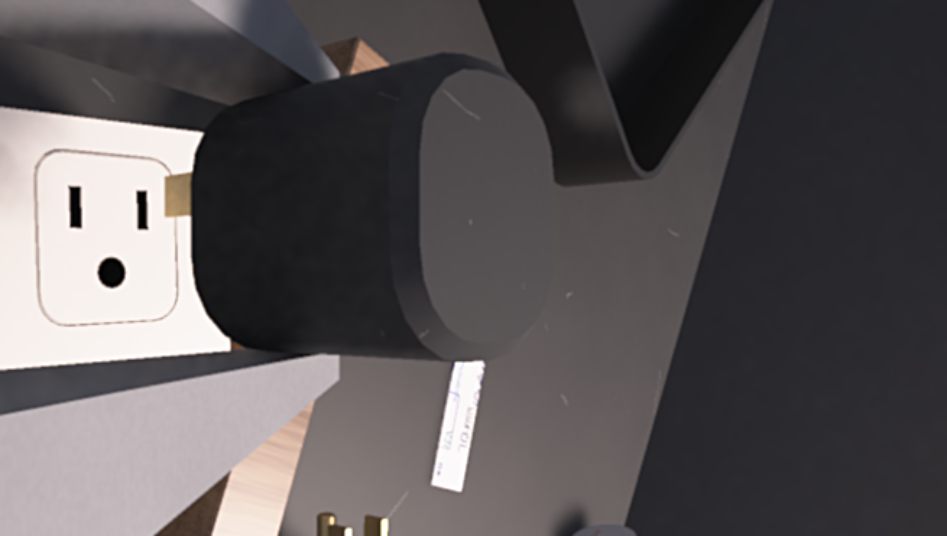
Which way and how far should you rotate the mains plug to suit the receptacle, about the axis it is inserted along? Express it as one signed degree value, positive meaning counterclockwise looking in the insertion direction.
+2°
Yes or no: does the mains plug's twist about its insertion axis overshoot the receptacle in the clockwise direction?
Yes
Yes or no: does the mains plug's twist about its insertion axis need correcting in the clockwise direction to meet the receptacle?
No
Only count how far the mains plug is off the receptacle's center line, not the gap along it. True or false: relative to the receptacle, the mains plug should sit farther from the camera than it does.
False
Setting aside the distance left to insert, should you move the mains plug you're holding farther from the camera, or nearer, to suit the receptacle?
Nearer
